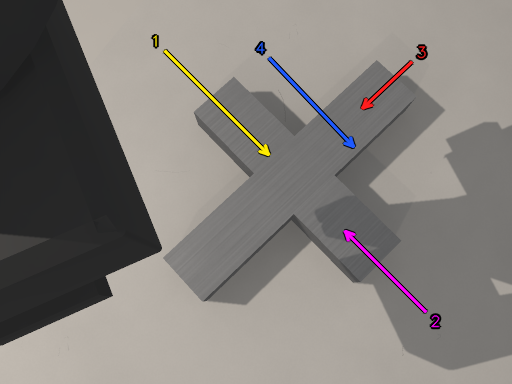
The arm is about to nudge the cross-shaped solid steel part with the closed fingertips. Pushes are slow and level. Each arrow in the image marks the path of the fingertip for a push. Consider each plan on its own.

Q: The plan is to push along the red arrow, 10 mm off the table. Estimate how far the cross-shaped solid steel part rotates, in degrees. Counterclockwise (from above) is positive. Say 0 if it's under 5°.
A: 0

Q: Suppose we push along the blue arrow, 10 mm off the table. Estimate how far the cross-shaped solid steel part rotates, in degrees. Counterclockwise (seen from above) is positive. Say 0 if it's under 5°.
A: -23
